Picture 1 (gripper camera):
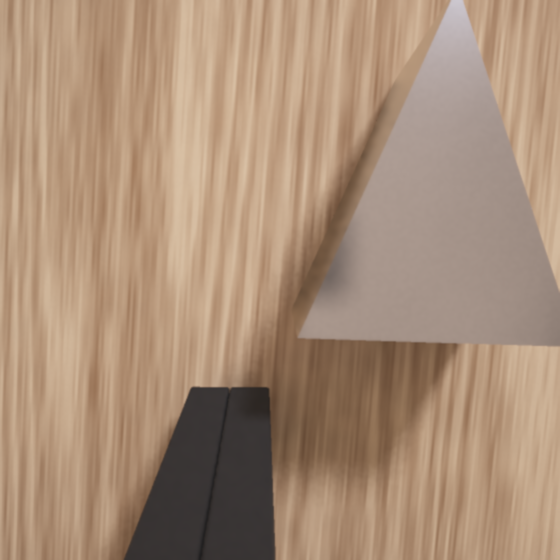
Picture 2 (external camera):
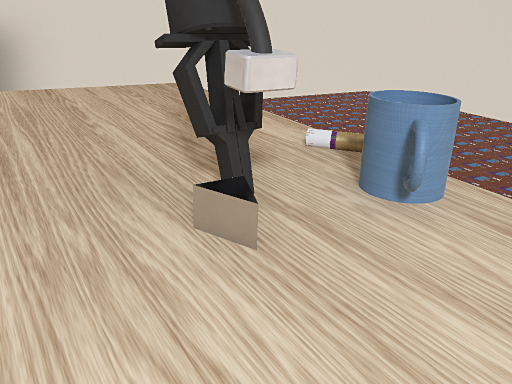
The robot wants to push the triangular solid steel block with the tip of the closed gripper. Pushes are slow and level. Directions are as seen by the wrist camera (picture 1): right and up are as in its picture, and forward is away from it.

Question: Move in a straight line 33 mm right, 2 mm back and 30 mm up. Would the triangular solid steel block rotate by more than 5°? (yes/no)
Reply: no
